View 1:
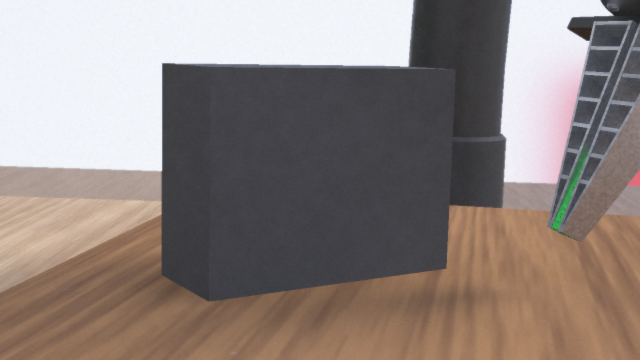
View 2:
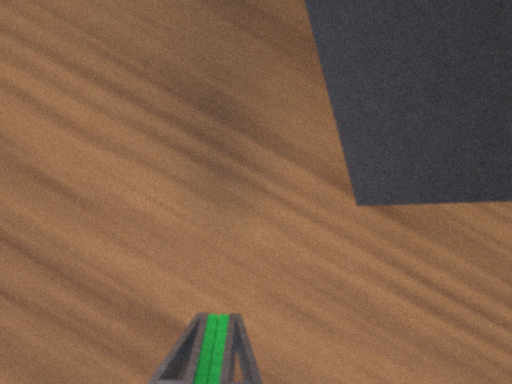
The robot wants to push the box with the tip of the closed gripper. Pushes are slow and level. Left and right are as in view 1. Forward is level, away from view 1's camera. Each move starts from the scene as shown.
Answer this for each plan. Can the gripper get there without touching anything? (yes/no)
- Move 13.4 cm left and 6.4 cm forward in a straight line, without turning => no
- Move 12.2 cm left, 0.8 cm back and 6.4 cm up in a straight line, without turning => no
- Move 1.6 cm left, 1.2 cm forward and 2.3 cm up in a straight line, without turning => yes
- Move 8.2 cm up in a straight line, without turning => yes
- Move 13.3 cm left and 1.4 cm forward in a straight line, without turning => no
